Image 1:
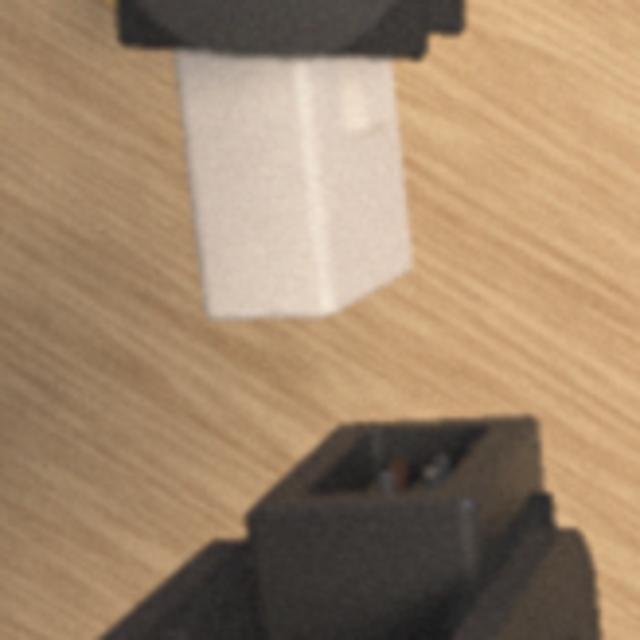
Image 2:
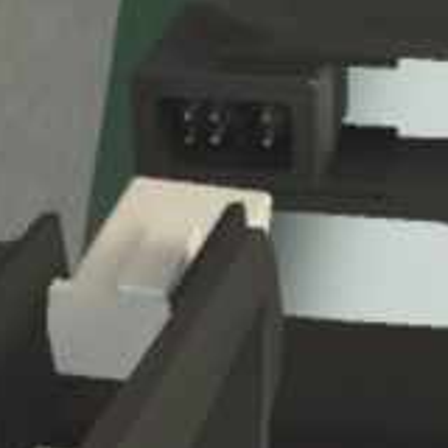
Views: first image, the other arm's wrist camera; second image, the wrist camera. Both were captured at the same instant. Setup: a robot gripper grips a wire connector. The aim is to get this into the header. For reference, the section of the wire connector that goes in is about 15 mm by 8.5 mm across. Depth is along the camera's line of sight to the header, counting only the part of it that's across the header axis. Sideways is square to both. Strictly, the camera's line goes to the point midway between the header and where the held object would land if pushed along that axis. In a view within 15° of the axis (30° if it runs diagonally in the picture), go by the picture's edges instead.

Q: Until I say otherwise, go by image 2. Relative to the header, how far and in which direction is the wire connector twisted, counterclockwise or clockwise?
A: It's twisted 6° clockwise.
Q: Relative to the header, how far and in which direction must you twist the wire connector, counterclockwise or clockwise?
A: Twist it 6° counterclockwise.
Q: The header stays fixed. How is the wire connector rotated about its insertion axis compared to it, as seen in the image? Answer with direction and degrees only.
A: clockwise 6 degrees
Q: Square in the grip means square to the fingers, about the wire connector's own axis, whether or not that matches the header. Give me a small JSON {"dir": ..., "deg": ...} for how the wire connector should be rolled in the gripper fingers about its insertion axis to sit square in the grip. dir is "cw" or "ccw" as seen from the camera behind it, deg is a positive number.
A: {"dir": "ccw", "deg": 12}
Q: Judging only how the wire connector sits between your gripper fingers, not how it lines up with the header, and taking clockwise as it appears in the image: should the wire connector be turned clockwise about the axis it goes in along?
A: No
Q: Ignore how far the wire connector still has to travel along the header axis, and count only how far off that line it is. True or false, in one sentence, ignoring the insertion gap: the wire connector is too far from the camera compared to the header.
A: True, it is too far from the camera.
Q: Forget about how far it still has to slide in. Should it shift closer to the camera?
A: Yes
